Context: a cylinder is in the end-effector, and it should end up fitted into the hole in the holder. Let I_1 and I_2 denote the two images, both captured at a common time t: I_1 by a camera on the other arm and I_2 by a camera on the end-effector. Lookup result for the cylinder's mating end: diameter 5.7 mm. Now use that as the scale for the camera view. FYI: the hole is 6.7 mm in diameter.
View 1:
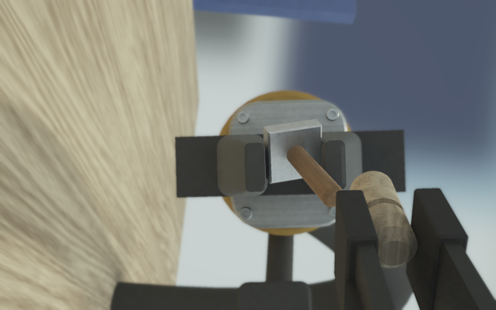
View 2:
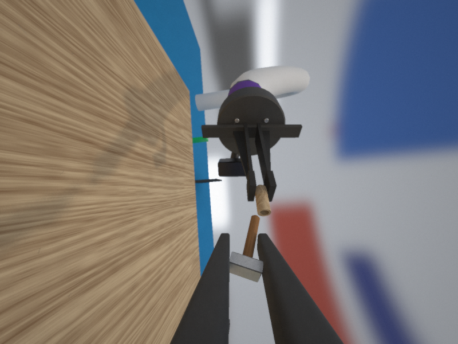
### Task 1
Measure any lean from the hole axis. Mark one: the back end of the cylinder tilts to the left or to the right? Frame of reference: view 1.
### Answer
left

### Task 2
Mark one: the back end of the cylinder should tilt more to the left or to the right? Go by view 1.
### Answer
right

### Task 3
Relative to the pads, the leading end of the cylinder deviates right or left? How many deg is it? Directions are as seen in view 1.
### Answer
17° right

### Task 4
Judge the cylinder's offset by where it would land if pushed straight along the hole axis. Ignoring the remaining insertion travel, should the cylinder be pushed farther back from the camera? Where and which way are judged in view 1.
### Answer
No.

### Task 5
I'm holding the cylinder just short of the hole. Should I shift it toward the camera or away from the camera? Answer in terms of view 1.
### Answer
I should shift it toward the camera.
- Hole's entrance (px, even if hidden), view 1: [371, 189]
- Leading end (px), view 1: [335, 198]
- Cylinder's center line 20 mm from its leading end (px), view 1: [306, 166]
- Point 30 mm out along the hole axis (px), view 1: [352, 136]
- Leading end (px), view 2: [255, 216]
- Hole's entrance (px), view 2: [264, 212]
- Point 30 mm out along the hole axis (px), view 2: [272, 258]
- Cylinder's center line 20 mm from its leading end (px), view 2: [249, 246]
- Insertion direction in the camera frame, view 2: [0.01, -0.70, 0.71]
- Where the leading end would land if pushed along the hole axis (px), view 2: [254, 208]
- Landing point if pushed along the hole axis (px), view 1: [338, 212]
